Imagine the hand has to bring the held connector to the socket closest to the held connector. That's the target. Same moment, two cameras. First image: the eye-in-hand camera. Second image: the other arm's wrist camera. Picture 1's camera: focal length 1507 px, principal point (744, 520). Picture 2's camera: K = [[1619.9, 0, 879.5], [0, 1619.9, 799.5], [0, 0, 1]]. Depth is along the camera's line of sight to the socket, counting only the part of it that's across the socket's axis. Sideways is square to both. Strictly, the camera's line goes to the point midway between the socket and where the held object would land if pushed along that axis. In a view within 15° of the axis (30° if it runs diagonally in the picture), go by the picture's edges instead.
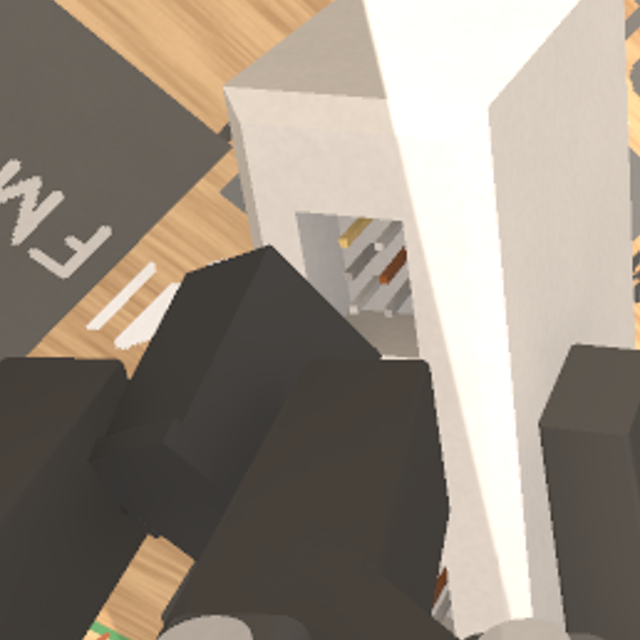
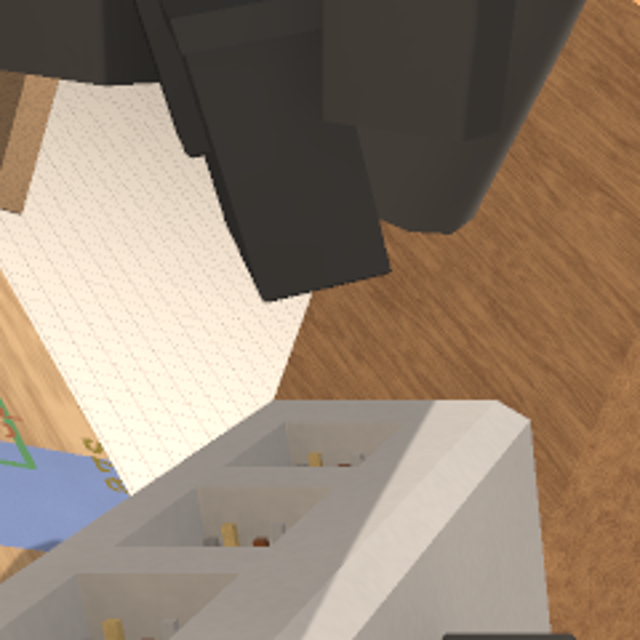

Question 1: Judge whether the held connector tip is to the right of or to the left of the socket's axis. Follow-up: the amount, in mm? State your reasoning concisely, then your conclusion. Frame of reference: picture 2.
Leading end at (308, 251), socket at (319, 443)
Gap along the axis ≈ 12.1 mm
Pushed straight in, it lands at (335, 429)
Its miss has a component of 17.8 px to the right
Scale that way ≈ 14.92 px/mm
Offset = 17.8 / 14.92 = 1.2 mm
Final answer: 1.2 mm right

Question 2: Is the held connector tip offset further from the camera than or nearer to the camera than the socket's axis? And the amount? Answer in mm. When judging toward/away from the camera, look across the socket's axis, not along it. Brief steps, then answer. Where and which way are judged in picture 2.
Picture 2: leading end at (308, 251), socket at (319, 443)
Picture 1: leading end at (287, 311), socket at (359, 287)
Let g be the gap along the axis, d the offset away from picture 2's camera, and s the offset to the right in picture 2
s ≈ 1.2 mm
In picture 2 it looks 12.7 mm out along the axis: 0.97 g + 0.23 d = 12.7
In picture 1 it looks -2.7 mm across the axis (right is positive): -0.86 d + 0.51 s = -2.7
Solving: g = 12.2 mm, d = 3.9 mm
Final answer: 3.9 mm further

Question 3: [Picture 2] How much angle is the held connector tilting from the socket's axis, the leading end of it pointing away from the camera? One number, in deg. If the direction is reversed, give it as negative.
19

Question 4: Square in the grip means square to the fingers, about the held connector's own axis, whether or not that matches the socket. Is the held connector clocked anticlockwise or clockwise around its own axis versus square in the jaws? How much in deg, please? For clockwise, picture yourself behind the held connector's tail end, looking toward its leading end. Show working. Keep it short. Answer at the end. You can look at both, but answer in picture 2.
Across its leading end, its midline runs from (244, 265) to (369, 236)
Square in the fingers, that would run from (246, 250) to (369, 251)
So it's rolled about 29° anticlockwise
Final answer: 29° anticlockwise

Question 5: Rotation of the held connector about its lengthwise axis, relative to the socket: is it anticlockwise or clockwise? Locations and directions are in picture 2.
Anticlockwise

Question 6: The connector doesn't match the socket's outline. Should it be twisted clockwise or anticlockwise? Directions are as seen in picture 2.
clockwise

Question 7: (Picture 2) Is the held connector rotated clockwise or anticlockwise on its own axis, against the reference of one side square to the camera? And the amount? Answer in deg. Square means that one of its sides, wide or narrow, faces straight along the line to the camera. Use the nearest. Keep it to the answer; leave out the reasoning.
6° anticlockwise

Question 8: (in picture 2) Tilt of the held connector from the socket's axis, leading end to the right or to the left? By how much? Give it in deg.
7° right

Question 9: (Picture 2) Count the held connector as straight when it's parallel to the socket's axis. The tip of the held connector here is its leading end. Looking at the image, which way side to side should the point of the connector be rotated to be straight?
Left

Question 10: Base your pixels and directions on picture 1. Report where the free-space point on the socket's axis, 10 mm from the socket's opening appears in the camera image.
(309, 346)

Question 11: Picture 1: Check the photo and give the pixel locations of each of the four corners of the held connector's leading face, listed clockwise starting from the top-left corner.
(187, 269), (271, 241), (383, 352), (301, 375)

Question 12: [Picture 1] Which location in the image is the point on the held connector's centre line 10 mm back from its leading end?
(237, 418)

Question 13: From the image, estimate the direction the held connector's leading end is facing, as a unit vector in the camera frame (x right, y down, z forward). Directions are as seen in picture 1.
[0.18, -0.81, 0.55]

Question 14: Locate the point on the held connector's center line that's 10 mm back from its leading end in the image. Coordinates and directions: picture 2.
(266, 103)

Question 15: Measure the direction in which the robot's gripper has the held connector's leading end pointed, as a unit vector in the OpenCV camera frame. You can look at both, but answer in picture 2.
[0.01, 0.69, 0.72]

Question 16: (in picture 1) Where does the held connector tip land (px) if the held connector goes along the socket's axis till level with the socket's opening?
(350, 240)
